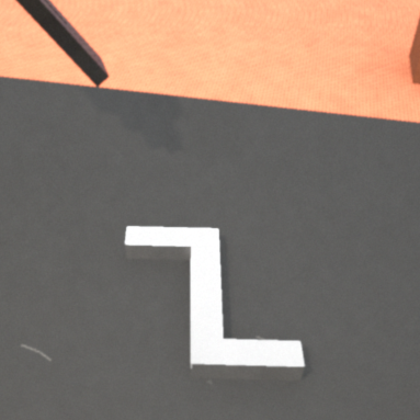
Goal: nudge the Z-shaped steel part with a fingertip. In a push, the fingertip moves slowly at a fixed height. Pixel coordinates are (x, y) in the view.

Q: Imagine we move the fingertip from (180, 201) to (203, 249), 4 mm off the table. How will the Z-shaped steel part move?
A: It slides along with almost no turn.
